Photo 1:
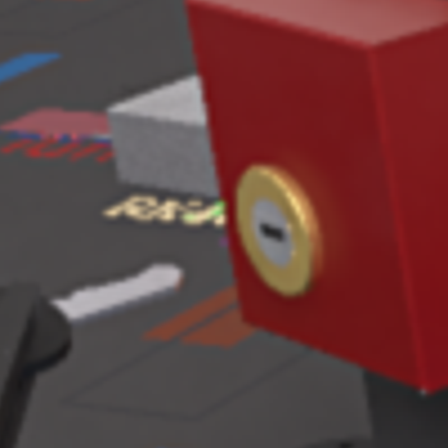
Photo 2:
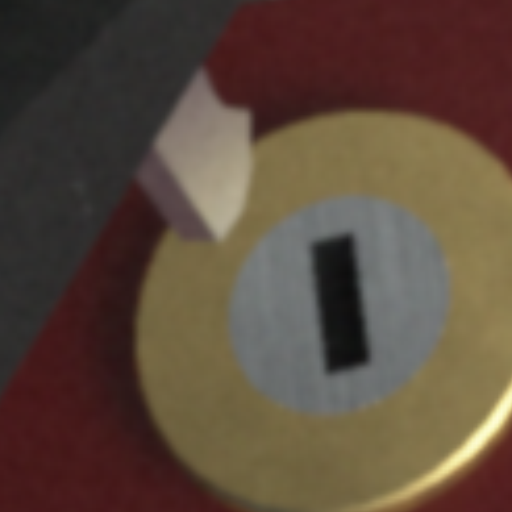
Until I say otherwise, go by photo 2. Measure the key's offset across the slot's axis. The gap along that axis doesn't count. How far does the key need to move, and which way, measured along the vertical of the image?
1 mm toward the top

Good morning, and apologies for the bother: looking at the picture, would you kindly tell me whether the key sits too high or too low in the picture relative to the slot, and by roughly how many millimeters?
Too low, by 1 mm

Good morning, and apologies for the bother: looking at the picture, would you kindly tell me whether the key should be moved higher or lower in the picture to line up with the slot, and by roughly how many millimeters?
Higher, by 1 mm

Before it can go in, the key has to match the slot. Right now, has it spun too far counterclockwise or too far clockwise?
clockwise

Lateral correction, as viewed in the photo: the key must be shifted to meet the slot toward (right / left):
Right
